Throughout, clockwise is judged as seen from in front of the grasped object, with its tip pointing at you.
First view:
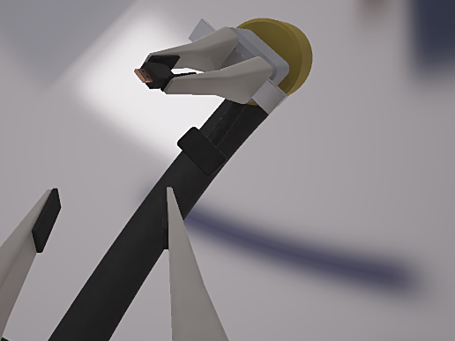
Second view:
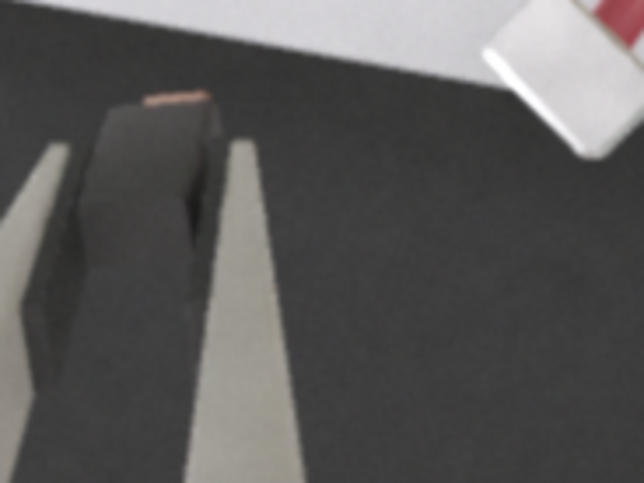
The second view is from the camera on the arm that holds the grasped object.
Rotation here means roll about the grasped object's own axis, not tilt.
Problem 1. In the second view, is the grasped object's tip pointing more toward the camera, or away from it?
Away
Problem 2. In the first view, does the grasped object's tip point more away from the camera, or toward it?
Toward
